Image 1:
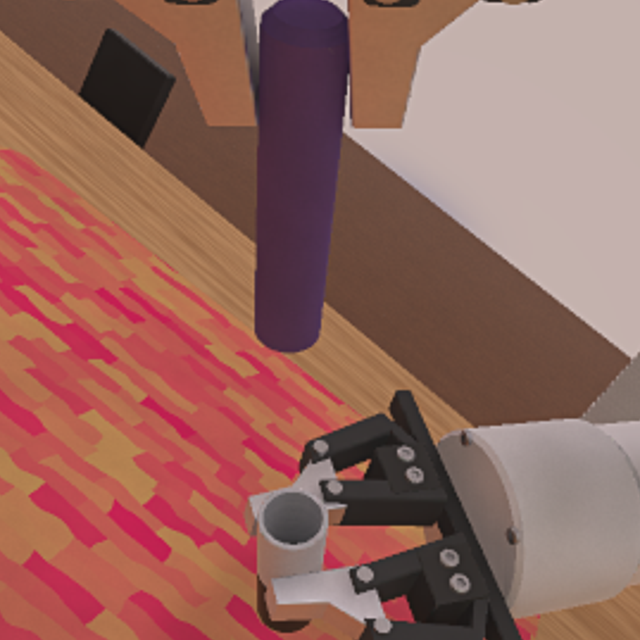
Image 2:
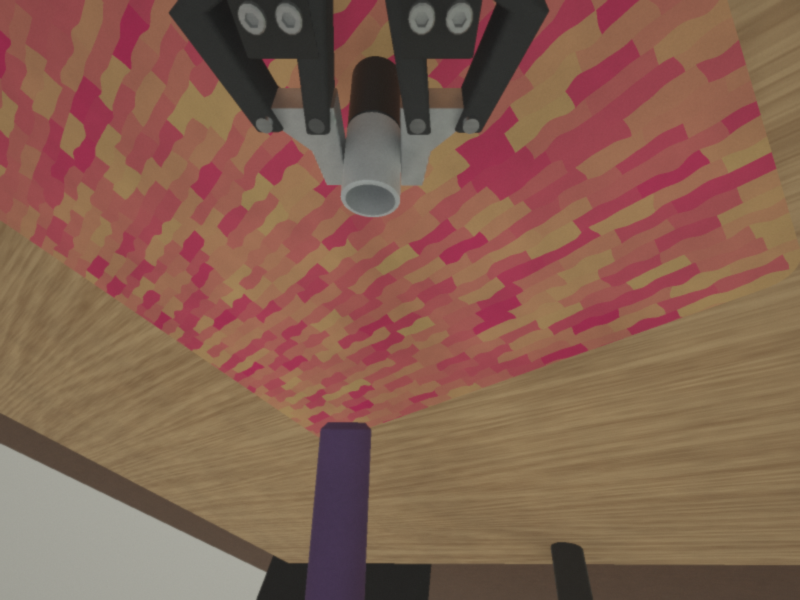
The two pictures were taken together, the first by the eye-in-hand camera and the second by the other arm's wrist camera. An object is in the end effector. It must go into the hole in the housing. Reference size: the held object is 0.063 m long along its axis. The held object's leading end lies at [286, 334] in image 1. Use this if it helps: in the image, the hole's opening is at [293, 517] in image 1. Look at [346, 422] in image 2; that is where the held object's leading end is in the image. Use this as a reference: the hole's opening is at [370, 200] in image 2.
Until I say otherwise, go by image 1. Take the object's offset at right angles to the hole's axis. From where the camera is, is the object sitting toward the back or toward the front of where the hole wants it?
back
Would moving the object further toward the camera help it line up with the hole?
Yes
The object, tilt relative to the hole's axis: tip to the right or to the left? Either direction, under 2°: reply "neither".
neither
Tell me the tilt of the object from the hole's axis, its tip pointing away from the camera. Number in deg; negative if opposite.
0
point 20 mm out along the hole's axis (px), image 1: [296, 474]
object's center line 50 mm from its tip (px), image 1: [302, 101]
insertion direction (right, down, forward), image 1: [-0.10, 0.62, 0.78]
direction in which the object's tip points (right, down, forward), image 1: [-0.11, 0.61, 0.78]
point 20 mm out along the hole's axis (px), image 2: [367, 257]
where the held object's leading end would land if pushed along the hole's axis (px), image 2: [361, 206]
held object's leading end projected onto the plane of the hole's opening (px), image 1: [279, 509]
